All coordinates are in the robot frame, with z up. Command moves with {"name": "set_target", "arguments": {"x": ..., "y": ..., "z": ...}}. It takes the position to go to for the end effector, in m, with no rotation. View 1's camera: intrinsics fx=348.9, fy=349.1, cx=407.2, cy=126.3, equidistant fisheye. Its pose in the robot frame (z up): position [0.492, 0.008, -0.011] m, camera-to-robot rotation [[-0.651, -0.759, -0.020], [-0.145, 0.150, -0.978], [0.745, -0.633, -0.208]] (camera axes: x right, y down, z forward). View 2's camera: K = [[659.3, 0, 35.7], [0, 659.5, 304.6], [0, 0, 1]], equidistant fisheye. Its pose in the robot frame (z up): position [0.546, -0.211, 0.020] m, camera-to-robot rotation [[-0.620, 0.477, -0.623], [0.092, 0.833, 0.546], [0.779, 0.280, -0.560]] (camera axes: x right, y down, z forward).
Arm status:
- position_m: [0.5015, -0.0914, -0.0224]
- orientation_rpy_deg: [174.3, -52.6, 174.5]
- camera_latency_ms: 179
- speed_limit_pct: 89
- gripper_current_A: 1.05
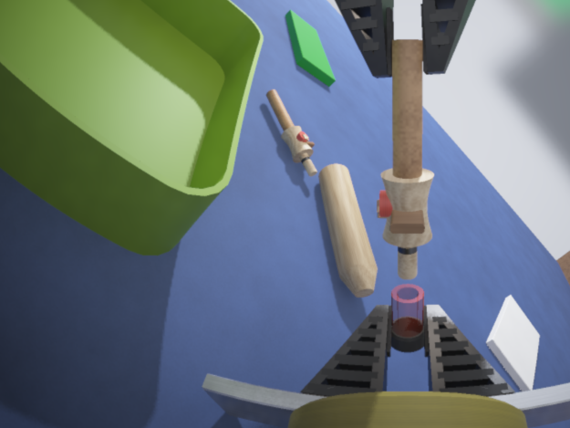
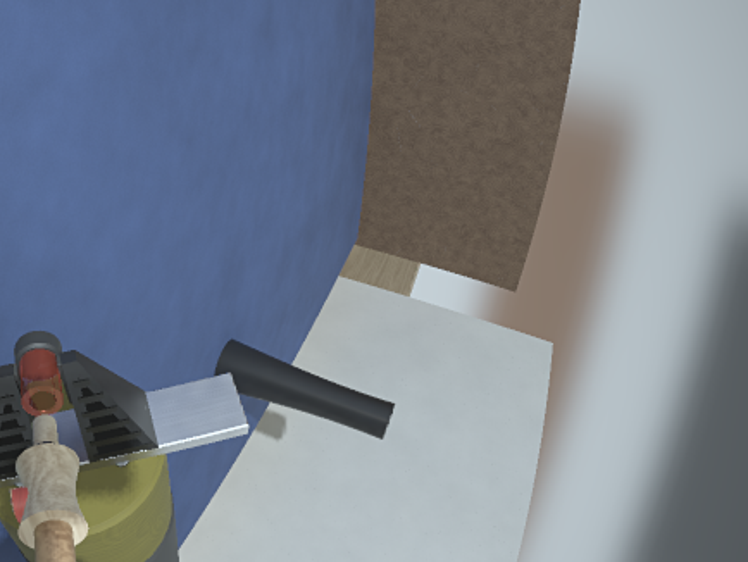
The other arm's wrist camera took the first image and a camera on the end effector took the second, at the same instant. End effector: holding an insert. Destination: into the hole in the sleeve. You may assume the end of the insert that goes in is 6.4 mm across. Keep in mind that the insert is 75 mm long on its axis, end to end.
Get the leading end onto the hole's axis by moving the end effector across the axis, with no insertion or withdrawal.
{"name": "set_target", "arguments": {"x": 0.5015, "y": -0.0917, "z": -0.0224}}

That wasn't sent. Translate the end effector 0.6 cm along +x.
{"name": "set_target", "arguments": {"x": 0.5075, "y": -0.0914, "z": -0.0224}}
